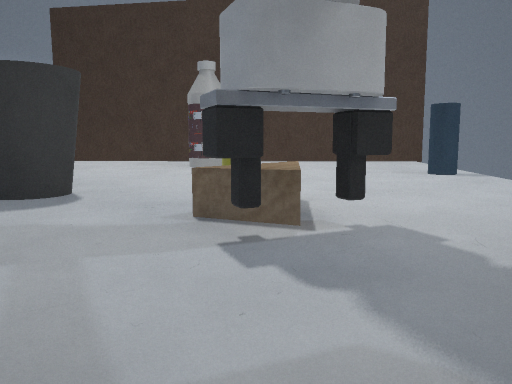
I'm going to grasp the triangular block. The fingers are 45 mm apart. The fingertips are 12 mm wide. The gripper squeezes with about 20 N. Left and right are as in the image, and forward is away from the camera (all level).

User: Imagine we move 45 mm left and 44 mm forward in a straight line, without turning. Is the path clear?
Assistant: No.
